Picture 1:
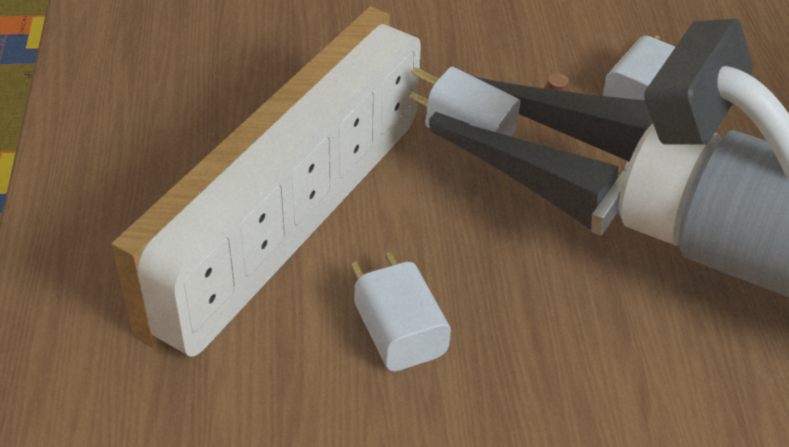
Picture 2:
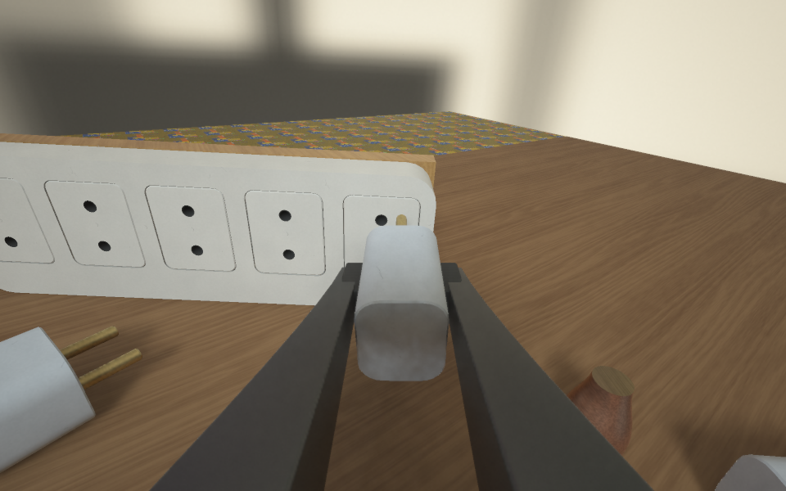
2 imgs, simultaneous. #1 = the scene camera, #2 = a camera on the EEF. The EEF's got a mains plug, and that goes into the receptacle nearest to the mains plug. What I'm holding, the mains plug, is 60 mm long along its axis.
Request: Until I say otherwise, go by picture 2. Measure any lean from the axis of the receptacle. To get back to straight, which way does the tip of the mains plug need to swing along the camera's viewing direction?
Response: Away from the camera

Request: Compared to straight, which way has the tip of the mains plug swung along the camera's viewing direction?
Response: Toward the camera

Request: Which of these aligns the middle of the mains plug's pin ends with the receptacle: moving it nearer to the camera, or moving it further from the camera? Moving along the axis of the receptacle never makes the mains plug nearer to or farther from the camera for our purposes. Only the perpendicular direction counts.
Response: Further

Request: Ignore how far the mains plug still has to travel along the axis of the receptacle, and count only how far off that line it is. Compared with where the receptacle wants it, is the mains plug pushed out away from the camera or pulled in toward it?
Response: Pulled in

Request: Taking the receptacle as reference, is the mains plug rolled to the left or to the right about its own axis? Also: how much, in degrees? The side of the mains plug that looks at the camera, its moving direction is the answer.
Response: Left, 3 degrees
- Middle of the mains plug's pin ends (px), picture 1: [411, 82]
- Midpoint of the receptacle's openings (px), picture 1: [397, 93]
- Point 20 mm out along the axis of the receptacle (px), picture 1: [428, 107]
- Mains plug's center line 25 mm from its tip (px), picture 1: [450, 102]
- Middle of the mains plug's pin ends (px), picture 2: [401, 238]
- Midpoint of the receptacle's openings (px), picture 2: [380, 240]
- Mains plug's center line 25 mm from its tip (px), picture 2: [401, 273]
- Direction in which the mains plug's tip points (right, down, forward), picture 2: [0.02, -0.53, 0.85]
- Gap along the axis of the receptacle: 3.4 mm
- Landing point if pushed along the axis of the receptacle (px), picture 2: [401, 234]
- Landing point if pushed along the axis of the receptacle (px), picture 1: [406, 80]

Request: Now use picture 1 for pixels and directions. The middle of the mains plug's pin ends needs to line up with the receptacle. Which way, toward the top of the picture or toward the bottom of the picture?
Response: Down

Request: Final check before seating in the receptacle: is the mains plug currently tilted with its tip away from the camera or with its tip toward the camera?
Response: It is tilted with its tip 2° toward the camera.

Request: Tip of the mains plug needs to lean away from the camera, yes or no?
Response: Yes
